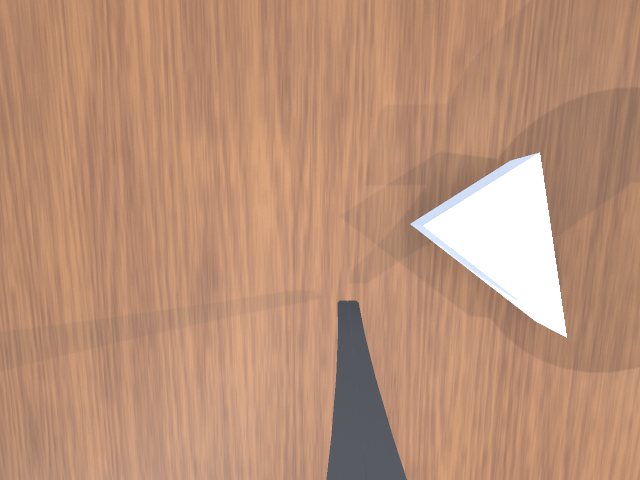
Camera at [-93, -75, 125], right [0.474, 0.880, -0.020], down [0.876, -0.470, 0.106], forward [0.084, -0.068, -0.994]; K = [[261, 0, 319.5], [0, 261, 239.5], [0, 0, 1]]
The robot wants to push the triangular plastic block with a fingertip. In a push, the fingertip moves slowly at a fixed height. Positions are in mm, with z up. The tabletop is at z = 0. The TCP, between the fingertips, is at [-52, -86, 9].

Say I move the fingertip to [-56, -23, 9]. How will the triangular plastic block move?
It slides, and turns clockwise by about 20° (seen from above).

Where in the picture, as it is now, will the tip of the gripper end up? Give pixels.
[468, 229]

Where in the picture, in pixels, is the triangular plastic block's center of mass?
[497, 238]

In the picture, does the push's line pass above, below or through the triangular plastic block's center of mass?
Above it
